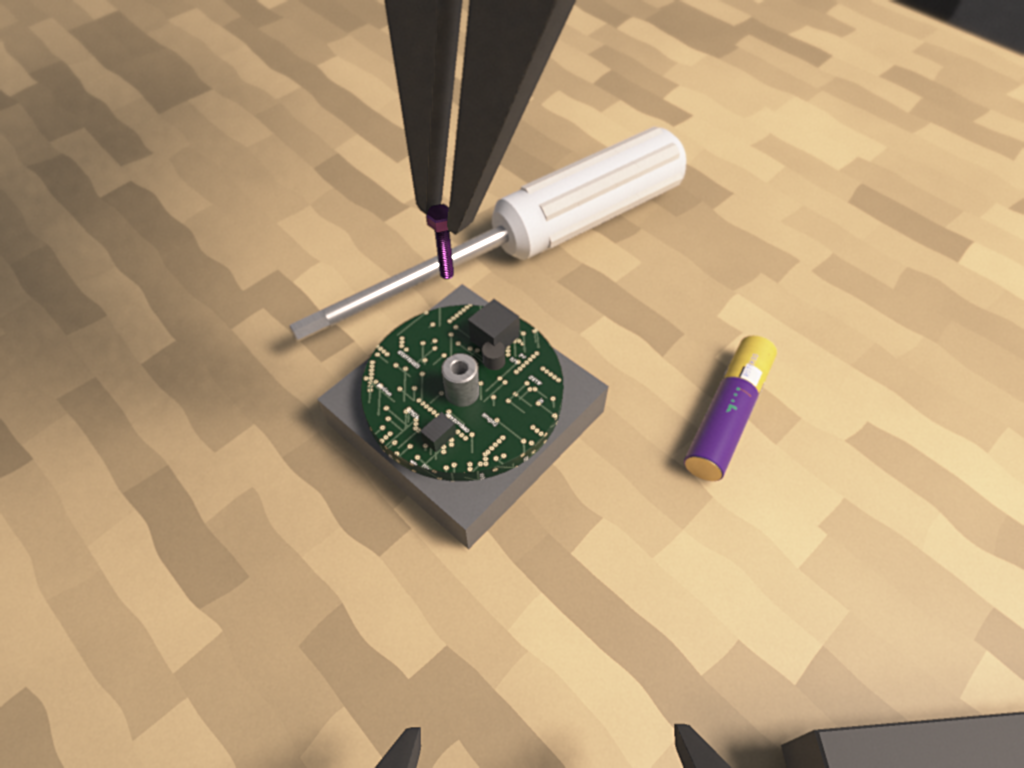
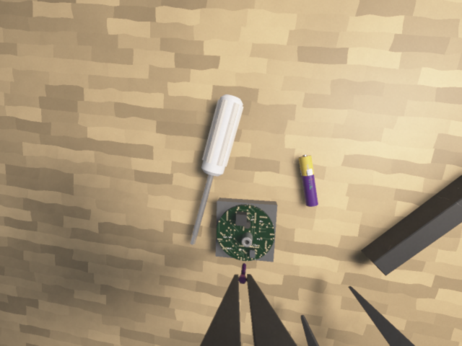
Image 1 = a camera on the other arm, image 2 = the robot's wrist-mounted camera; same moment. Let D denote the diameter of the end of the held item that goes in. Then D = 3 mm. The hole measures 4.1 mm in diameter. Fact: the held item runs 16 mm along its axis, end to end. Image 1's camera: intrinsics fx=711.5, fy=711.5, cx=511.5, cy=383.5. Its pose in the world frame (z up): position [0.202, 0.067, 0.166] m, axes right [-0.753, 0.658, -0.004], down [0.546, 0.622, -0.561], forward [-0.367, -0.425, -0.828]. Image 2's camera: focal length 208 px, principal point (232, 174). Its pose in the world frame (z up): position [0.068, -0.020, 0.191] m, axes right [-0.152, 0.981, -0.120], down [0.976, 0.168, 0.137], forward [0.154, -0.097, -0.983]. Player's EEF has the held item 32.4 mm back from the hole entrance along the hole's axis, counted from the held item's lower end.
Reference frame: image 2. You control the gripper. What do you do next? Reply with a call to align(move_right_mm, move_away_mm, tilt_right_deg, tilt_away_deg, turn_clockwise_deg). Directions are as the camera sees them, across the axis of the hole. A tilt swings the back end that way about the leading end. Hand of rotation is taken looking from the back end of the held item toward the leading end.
align(0.0, -0.5, 0, 0, 0)
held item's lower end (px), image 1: (447, 274)
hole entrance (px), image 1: (459, 367)
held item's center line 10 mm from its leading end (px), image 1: (442, 237)
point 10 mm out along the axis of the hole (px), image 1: (456, 341)
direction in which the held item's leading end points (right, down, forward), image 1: [0.00, 0.56, 0.83]
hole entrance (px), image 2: (246, 242)
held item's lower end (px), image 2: (244, 265)
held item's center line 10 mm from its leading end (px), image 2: (243, 274)
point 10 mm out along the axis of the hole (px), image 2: (246, 248)
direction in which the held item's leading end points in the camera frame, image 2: [0.12, -0.14, 0.98]
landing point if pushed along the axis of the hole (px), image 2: (246, 242)
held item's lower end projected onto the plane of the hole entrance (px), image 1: (457, 368)
